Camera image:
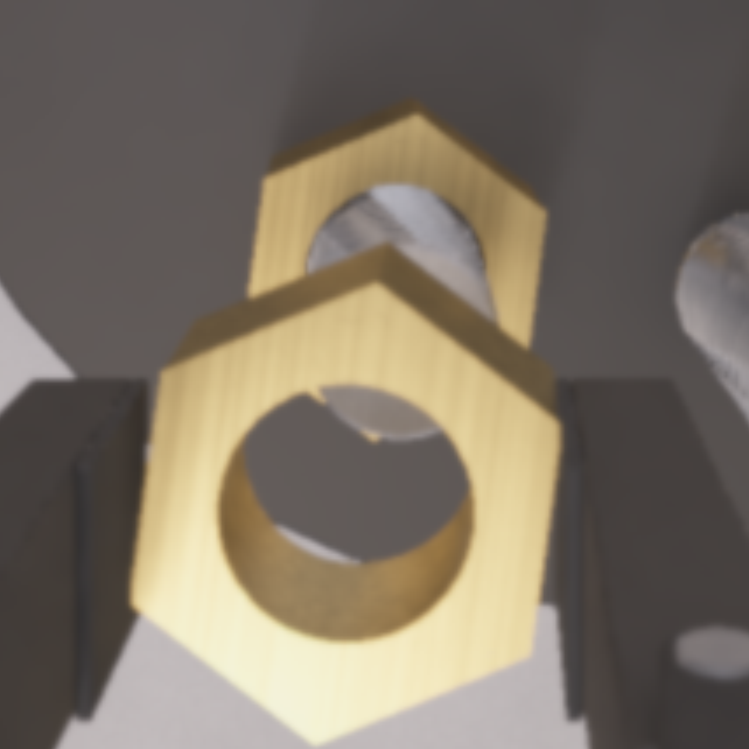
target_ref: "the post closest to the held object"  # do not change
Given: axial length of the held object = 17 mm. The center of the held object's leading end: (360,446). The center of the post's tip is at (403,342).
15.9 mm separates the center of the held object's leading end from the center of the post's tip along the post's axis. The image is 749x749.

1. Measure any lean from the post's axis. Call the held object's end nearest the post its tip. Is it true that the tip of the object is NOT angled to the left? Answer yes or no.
yes
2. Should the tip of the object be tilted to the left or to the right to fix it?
The tip should be tilted to the left.
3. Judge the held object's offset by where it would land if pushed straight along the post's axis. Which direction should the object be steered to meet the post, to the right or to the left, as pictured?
It should be steered to the right.
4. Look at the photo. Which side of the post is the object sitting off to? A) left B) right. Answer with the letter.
A
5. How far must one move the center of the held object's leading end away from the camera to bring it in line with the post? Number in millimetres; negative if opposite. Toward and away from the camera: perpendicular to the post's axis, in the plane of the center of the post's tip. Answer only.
-5
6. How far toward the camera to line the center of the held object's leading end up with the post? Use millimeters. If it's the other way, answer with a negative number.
5
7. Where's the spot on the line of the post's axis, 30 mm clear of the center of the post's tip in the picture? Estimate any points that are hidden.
(414,437)
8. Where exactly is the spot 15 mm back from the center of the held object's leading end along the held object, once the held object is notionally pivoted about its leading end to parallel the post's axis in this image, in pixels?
(362,504)
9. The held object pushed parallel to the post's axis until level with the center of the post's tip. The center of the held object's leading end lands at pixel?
(359,395)
